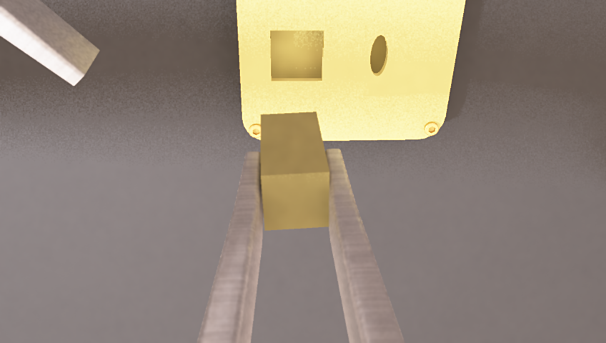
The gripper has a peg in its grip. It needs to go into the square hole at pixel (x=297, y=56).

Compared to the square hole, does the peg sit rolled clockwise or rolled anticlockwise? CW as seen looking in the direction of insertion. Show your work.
Across its tip, its midline runs from (262, 139) to (316, 136)
Matched to the square hole, that would run from (261, 138) to (316, 137)
So it's rolled about 2° anticlockwise
Answer: anticlockwise
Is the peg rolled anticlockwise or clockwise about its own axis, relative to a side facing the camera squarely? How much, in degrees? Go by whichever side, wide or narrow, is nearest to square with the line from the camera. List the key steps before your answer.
Across its tip, its midline runs from (262, 139) to (316, 136)
Square to the camera, that would run from (262, 140) to (316, 134)
So it's rolled about 3° clockwise
Answer: clockwise, 3°
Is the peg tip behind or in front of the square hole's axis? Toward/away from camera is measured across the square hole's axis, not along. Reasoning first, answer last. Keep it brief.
Tip at (289, 137), square hole at (297, 56)
Gap along the axis ≈ 45.0 mm
Pushed straight in, it lands at (285, 84)
Its miss has a component of 27.0 px away from the viewer
Scale that way ≈ 2.41 px/mm
Offset = 27.0 / 2.41 = 11.2 mm
Answer: behind
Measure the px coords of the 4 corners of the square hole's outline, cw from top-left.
(270, 30), (324, 30), (322, 80), (271, 81)
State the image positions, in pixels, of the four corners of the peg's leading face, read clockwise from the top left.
(260, 114), (316, 111), (316, 159), (263, 162)
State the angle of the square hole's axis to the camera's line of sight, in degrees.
20°
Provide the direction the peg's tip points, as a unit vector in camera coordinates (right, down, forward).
[-0.07, -0.52, 0.85]
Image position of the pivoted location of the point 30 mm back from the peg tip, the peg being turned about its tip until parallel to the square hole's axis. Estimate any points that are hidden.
(292, 188)
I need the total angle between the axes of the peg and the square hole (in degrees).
1°
